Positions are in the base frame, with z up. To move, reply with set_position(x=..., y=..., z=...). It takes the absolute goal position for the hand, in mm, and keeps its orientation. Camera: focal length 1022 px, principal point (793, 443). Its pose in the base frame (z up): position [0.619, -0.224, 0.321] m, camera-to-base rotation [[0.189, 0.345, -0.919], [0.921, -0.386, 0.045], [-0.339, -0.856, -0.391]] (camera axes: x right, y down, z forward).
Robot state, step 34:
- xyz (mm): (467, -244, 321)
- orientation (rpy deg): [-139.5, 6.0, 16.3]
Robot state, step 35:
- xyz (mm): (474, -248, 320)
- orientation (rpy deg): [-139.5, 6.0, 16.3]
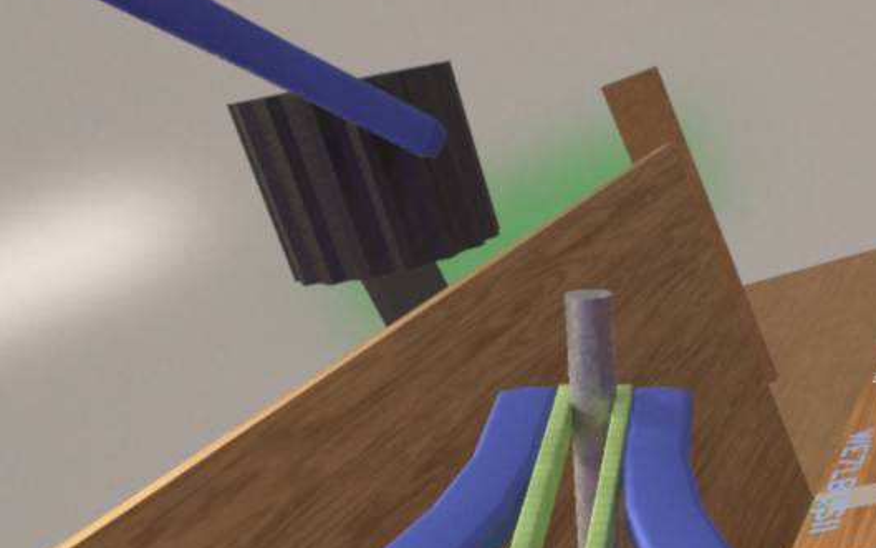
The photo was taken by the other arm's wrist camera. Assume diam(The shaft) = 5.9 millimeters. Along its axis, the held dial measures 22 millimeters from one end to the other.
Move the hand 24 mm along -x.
set_position(x=450, y=-248, z=320)
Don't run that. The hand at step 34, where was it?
(467, -244, 321)
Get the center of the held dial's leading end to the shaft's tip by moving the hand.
set_position(x=488, y=-226, z=308)
